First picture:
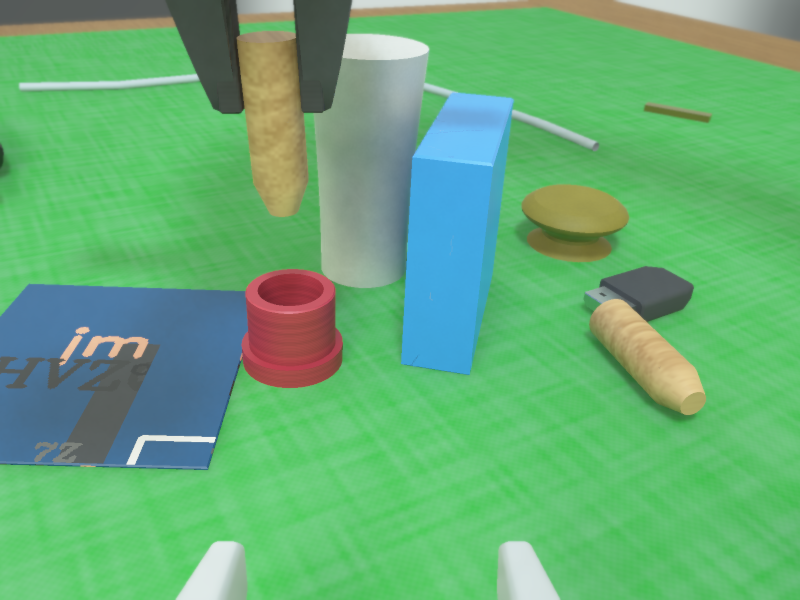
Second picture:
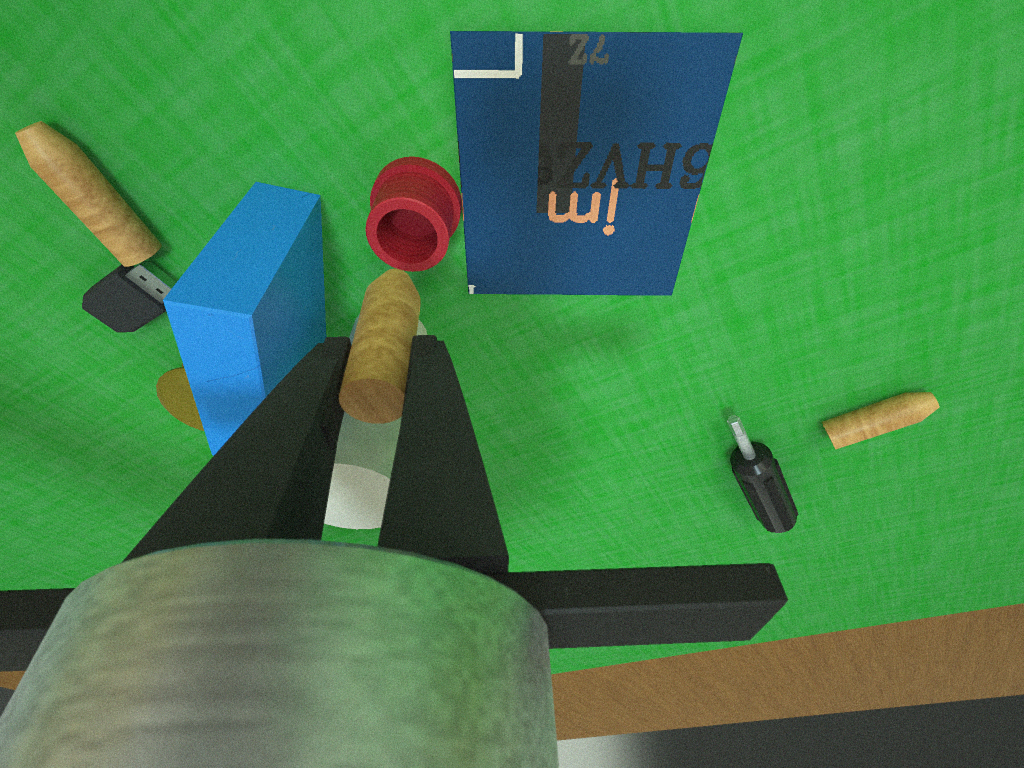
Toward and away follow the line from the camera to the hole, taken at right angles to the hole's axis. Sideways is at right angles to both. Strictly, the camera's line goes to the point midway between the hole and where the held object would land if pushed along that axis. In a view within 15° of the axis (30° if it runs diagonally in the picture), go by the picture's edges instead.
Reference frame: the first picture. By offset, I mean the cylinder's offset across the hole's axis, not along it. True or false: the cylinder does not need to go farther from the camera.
False
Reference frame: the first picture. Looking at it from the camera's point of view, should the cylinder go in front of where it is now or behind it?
behind
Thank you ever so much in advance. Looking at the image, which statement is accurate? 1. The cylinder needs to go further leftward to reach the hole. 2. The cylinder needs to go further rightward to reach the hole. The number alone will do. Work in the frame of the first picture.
2
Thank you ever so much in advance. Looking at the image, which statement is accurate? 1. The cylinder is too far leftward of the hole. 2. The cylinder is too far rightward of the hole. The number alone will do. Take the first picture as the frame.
1
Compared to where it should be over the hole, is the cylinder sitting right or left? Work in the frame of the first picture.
left
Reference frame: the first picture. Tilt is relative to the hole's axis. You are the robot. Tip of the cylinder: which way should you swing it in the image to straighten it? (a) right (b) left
b
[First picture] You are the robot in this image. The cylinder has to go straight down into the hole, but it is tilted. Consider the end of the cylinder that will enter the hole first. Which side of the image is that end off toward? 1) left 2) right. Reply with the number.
2
